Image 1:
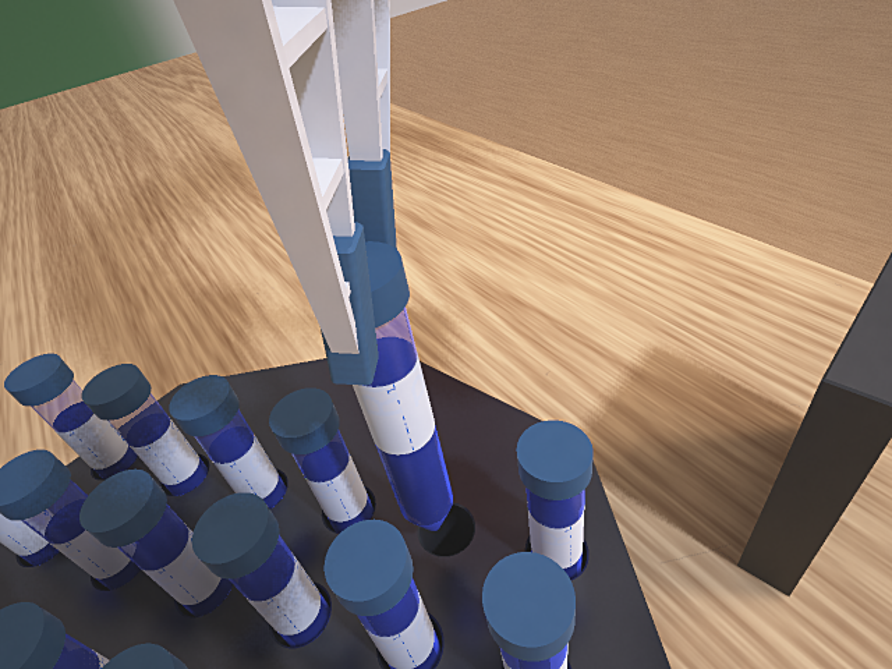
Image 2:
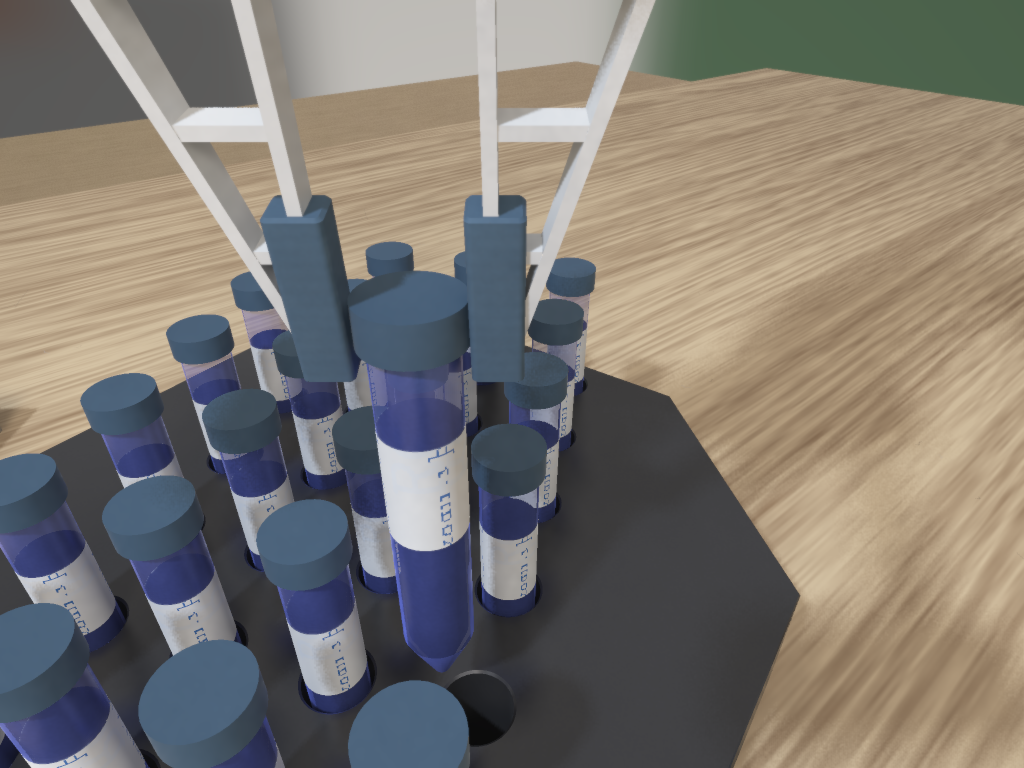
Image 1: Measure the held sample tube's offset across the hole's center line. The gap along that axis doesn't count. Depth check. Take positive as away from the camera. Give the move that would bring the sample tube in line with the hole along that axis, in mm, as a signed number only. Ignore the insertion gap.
+6.4
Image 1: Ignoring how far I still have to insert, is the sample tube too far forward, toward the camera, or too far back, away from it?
It's too far forward.
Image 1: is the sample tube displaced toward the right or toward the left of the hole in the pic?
toward the left
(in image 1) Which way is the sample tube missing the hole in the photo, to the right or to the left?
It's missing it to the left.
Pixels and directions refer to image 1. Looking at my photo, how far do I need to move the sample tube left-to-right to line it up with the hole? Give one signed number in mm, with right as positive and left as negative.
+3.2 mm
